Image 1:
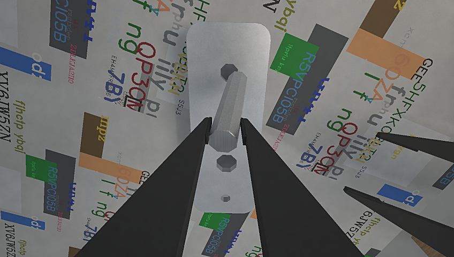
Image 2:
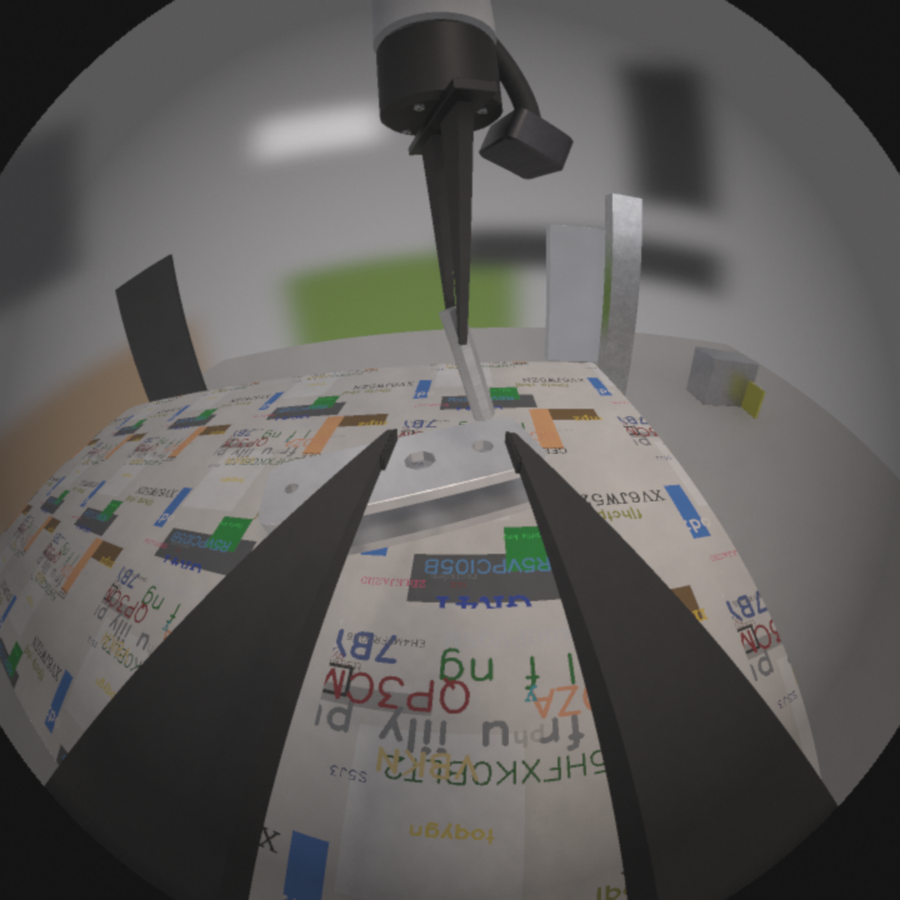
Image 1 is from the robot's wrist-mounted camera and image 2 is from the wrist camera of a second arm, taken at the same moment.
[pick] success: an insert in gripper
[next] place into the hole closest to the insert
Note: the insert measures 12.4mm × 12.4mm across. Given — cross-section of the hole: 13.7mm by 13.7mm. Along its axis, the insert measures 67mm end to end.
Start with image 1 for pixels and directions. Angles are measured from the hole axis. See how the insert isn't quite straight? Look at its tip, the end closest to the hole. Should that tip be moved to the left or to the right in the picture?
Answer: Left
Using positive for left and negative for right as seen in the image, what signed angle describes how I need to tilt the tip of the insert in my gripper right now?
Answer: 8°
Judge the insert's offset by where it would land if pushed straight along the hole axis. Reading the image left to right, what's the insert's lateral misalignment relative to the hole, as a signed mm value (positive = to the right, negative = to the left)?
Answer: +5.9 mm
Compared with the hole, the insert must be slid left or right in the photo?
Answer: Left
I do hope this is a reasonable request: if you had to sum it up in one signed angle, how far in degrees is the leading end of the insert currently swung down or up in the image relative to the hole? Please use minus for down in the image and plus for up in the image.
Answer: +12°
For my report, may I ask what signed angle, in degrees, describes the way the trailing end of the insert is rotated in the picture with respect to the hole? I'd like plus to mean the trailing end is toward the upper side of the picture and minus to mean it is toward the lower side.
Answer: -12°
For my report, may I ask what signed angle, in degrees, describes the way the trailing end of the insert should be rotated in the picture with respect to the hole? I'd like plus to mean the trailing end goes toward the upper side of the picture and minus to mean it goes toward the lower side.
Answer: +12°
